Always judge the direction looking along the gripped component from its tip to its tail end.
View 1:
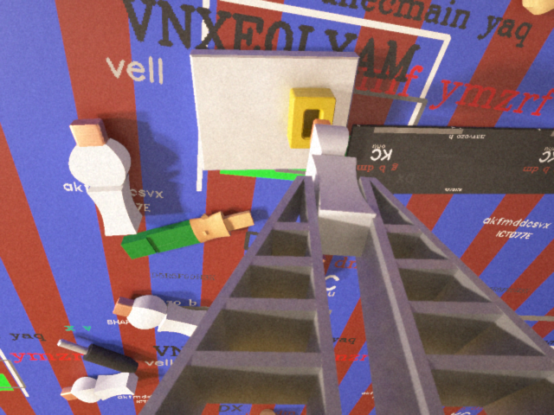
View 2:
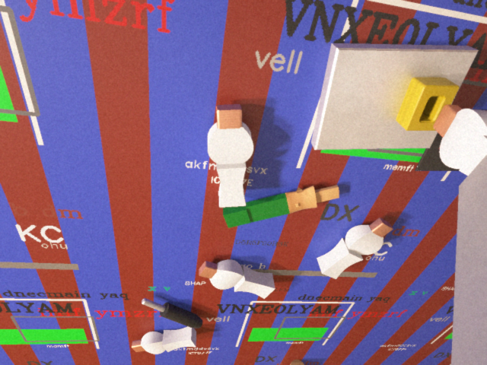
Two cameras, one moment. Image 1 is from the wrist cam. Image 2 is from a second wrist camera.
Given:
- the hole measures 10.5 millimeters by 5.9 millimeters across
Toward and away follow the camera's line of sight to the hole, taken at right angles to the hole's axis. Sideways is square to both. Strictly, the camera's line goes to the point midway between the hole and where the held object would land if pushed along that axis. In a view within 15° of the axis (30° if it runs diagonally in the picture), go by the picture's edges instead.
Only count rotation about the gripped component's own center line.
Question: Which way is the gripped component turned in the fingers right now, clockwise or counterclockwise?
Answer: counterclockwise
